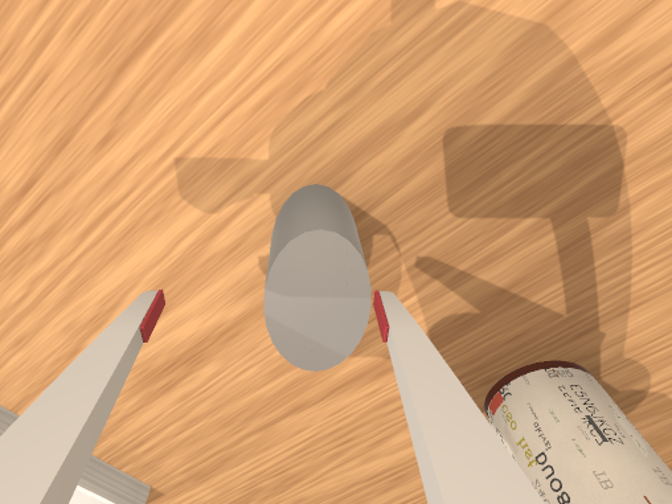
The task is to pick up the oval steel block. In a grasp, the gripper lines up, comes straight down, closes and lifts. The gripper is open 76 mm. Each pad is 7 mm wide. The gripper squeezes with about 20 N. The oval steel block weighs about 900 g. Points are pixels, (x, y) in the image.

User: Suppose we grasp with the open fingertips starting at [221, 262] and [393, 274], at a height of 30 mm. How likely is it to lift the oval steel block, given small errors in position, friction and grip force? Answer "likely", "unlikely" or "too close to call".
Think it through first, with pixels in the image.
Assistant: Way in: clear.
The fingers overlap it by 11 mm from their tips.
Width at the pads: 44 mm
Once gripped, the pads press on it about 10° from head-on.
Weight: about 900 g
Center of mass: [315, 276], 12 mm horizontally from the middle of where it's gripped
The pads can hold that.
Answer: likely
